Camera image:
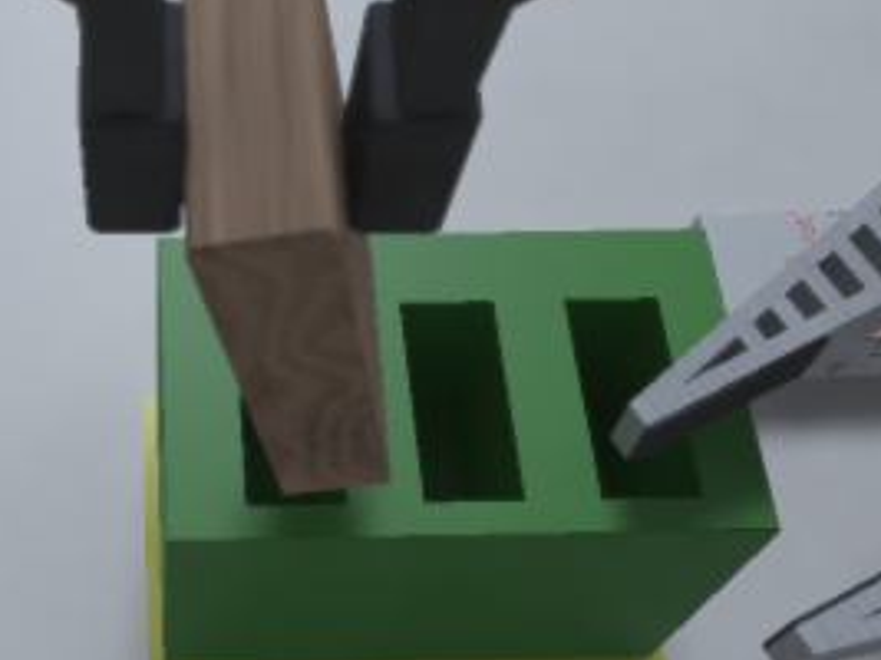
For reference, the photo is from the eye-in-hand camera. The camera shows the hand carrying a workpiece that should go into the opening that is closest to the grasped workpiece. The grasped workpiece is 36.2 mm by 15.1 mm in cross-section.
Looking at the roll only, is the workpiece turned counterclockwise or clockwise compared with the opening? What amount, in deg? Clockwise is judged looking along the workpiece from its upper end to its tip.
Clockwise, 1 deg
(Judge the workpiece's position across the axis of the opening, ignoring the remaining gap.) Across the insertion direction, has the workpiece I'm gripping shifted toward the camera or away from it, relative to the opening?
It has shifted toward the camera.
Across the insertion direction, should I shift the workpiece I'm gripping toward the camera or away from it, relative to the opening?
I should shift it away from the camera.
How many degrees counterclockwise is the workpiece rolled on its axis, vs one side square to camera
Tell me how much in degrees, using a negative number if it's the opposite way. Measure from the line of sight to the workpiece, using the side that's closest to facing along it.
-10
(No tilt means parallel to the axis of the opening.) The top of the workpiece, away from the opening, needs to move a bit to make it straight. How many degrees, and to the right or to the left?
13° to the right
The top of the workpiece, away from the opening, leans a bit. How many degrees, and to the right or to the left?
13° to the left
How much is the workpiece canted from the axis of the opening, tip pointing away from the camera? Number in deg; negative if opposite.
6
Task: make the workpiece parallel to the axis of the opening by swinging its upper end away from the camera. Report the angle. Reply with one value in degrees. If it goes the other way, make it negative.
6
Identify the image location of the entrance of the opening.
[288, 401]
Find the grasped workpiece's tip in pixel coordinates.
[330, 375]
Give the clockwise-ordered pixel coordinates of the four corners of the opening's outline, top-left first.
[233, 305], [328, 303], [348, 504], [245, 506]
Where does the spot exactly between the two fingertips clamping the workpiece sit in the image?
[262, 176]
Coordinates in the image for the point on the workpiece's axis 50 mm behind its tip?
[275, 176]
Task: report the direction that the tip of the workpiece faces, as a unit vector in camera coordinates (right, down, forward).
[0.24, 0.39, 0.89]
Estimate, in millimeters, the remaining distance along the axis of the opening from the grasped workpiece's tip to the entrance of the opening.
21 mm
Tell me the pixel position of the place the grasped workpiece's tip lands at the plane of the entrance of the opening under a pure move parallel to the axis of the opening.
[314, 441]
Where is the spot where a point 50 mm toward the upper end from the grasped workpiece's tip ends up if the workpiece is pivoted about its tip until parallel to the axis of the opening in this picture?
[383, 148]
